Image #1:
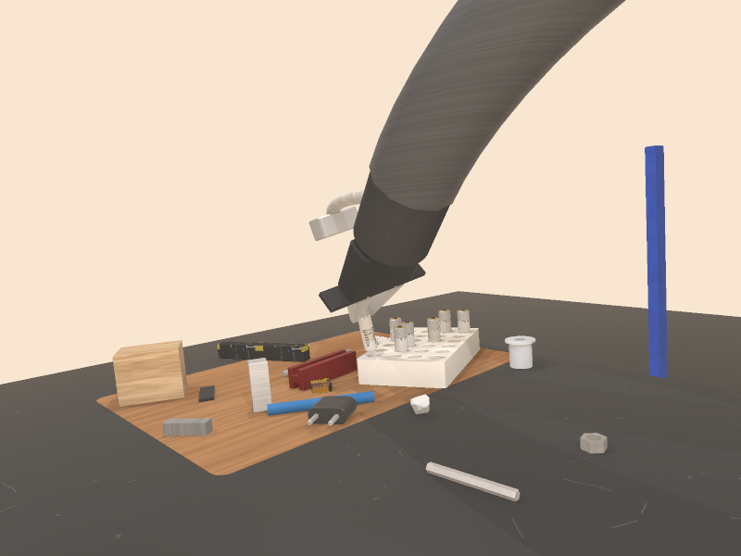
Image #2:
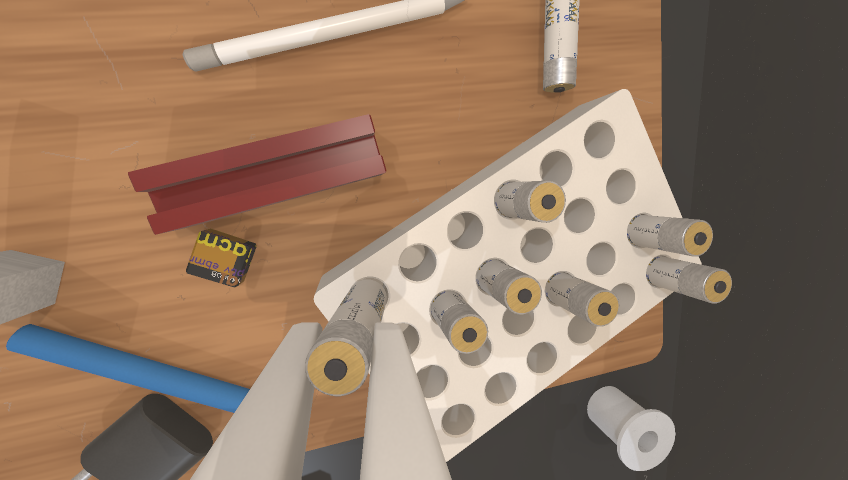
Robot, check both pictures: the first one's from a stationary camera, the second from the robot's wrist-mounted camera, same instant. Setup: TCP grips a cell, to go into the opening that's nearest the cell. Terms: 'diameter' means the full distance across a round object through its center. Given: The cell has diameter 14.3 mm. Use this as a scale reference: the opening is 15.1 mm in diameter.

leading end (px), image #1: (371, 348)
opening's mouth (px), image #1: (373, 355)
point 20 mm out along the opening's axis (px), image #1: (372, 337)
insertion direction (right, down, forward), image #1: [0.08, 0.99, 0.12]
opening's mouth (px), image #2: (369, 296)
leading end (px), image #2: (367, 297)
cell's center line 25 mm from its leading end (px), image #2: (355, 324)
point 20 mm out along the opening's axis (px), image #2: (372, 315)
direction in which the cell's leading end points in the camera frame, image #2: [-0.03, -0.15, 0.99]
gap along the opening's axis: 7 mm
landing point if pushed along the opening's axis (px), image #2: (366, 292)
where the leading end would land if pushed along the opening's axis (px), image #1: (372, 355)
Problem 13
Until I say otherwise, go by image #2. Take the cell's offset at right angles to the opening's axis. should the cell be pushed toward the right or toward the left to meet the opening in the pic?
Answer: toward the right
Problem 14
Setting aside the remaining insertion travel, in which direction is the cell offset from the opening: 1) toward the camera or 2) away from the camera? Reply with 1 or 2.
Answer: 1
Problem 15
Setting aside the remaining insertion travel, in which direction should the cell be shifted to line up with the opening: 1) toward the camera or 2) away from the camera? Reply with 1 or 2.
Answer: 2
